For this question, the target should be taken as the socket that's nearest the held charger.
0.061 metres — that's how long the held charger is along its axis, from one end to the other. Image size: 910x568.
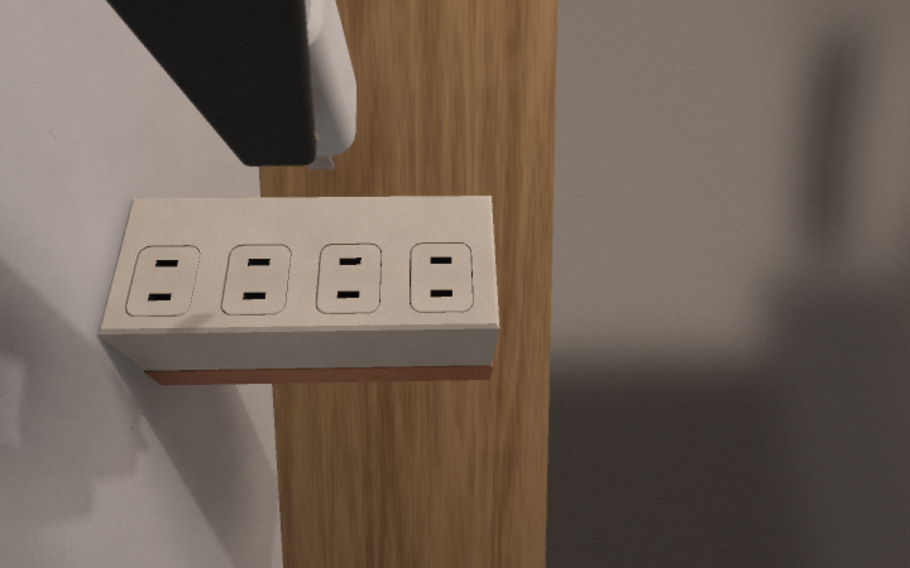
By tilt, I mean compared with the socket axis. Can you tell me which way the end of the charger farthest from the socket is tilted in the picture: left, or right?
Left
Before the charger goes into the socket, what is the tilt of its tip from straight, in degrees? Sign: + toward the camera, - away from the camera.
-13°
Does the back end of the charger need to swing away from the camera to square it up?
Yes
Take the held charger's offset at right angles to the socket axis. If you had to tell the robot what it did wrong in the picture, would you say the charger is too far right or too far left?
I'd say it's too far right.
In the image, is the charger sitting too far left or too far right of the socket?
Right
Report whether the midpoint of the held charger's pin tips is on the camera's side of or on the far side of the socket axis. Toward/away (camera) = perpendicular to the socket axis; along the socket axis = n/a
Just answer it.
far side
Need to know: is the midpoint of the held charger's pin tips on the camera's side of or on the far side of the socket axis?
far side
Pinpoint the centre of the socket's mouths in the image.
[349, 277]
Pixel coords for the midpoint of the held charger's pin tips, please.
[322, 143]
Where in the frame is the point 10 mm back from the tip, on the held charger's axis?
[315, 126]
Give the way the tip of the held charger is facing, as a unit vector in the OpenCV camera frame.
[-0.02, 0.24, 0.97]
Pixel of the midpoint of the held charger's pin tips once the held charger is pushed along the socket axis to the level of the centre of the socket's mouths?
[355, 267]
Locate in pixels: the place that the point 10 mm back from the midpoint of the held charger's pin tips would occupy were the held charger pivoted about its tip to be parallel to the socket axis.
[315, 117]
